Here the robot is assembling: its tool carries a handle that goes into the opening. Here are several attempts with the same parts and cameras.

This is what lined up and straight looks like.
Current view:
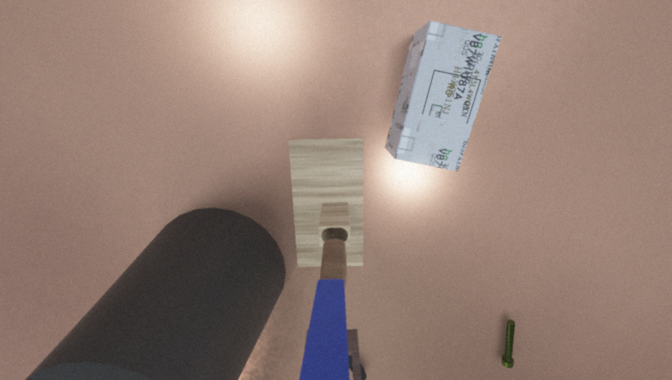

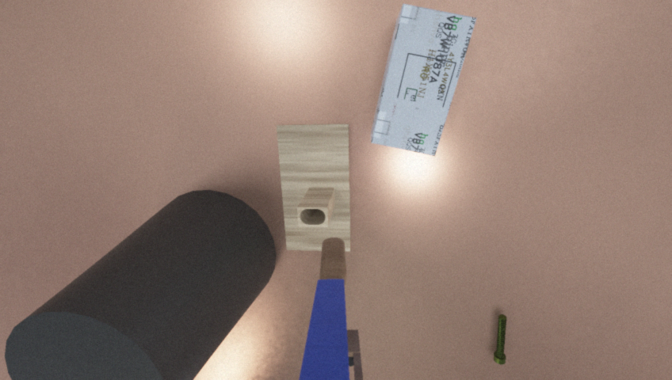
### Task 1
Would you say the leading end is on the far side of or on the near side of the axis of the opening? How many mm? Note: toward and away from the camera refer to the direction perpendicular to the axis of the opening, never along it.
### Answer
3.0 mm to the far side
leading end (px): (333,241)

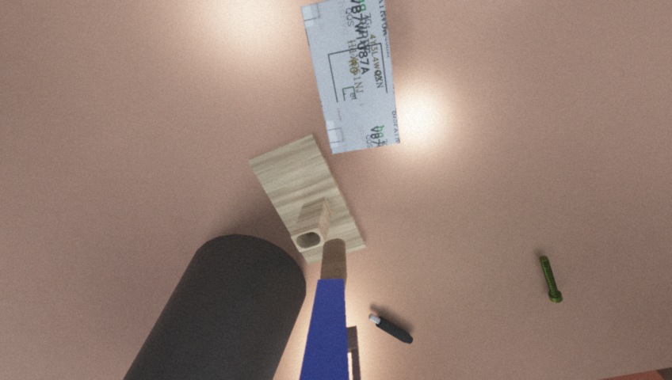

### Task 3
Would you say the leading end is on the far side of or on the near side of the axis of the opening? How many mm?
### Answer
11.7 mm to the near side
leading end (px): (334,242)

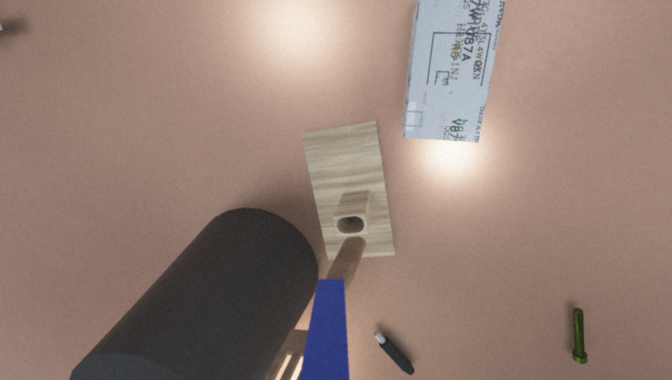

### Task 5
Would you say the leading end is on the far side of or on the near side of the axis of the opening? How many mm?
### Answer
5.1 mm to the far side
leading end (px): (356,239)

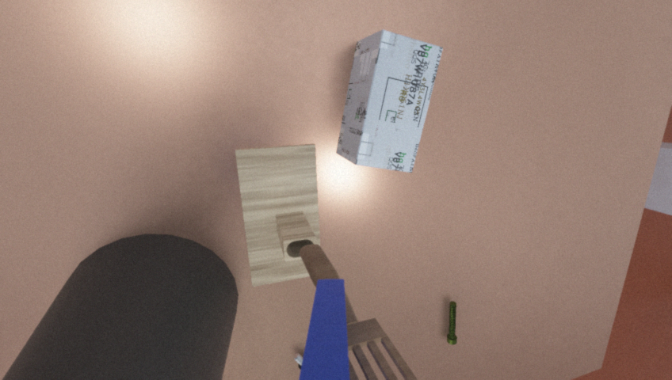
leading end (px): (308,248)

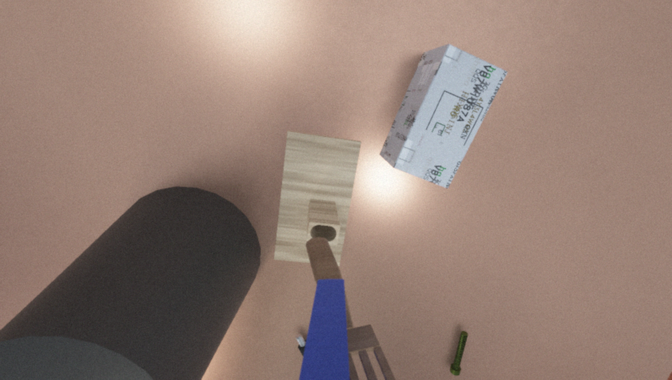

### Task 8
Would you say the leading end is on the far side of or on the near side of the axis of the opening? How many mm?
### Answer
1.1 mm to the near side
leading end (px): (315,240)

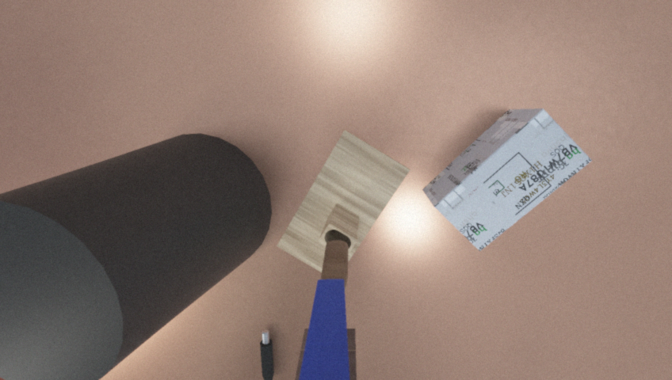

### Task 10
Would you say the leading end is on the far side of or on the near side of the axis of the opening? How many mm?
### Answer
1.8 mm to the far side
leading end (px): (337,243)

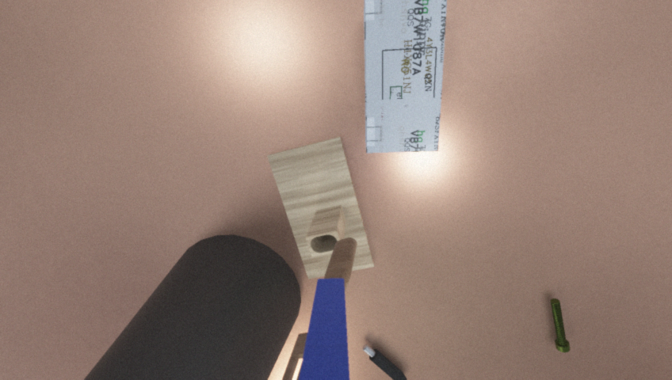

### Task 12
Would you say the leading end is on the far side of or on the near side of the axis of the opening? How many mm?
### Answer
4.5 mm to the near side
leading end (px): (347,241)
